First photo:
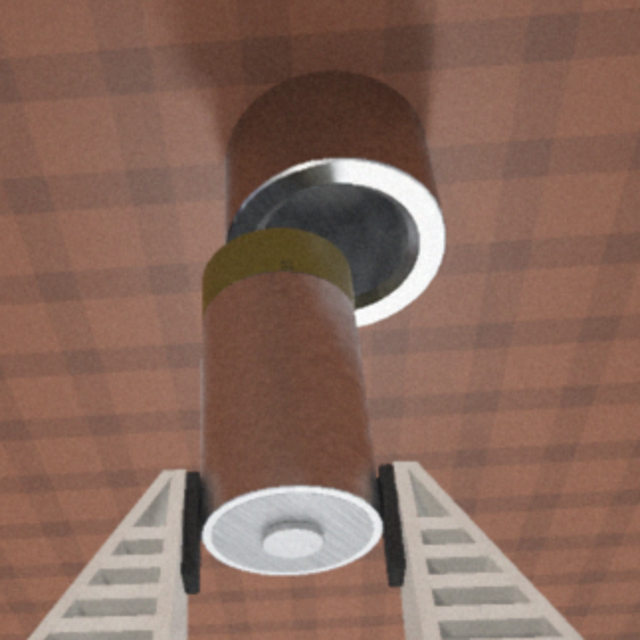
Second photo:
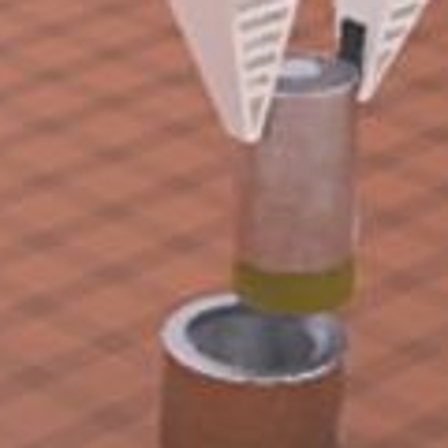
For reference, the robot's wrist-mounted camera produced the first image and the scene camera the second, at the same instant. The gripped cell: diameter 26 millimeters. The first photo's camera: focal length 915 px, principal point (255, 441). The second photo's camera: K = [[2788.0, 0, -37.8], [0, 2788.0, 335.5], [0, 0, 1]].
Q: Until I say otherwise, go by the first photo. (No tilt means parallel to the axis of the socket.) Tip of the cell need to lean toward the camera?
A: No

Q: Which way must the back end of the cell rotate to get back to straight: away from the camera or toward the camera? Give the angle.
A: Toward the camera, 2.9°

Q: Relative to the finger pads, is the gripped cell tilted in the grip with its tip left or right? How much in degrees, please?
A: Left, 1.2°

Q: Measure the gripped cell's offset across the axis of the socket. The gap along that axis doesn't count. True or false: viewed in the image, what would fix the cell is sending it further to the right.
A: True

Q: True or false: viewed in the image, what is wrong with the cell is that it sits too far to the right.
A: False
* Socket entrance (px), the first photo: (335, 253)
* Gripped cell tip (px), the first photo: (276, 282)
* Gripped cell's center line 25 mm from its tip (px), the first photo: (283, 397)
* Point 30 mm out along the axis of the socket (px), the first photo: (348, 379)
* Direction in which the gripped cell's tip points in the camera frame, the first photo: [-0.03, -0.82, 0.57]
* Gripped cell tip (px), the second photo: (293, 291)
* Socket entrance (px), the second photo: (255, 335)
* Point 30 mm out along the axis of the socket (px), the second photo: (262, 208)
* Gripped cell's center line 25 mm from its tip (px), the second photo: (294, 184)
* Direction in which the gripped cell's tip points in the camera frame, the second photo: [0.04, 0.90, 0.44]
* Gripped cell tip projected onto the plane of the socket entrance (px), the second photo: (291, 320)
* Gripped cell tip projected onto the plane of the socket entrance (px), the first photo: (275, 255)
